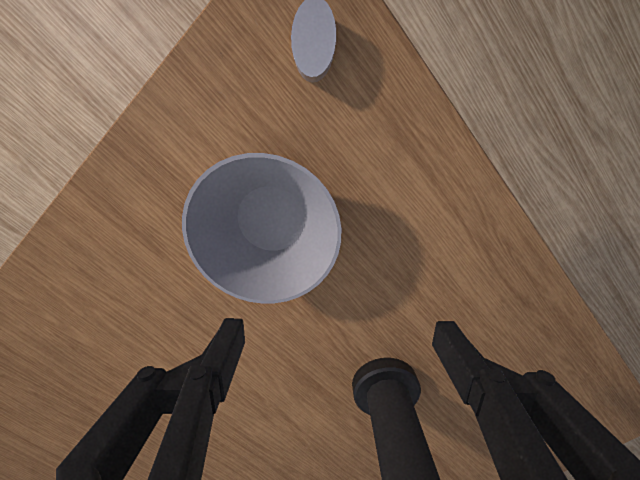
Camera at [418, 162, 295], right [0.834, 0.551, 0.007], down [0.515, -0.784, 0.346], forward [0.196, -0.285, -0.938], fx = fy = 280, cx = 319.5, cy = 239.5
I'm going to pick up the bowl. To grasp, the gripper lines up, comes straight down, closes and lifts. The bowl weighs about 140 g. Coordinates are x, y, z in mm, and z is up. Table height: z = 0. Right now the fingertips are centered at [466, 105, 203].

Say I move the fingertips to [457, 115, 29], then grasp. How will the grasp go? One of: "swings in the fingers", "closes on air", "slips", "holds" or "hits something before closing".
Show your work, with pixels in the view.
Open fingertips: [286, 202] and [364, 203]
Their height above the table: 29 mm
Way in: clear.
The fingers overlap it by 26 mm from their tips.
Width at the pads: 26 mm
Once gripped, the pads press on it about 20° from head-on.
Weight: about 140 g
Center of mass: [268, 225], 63 mm horizontally from the middle of where it's gripped
That's more twist than the pads can resist.
Answer: swings in the fingers

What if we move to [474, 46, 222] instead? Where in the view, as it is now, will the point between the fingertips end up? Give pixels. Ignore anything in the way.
[277, 475]

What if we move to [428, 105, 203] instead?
[256, 286]
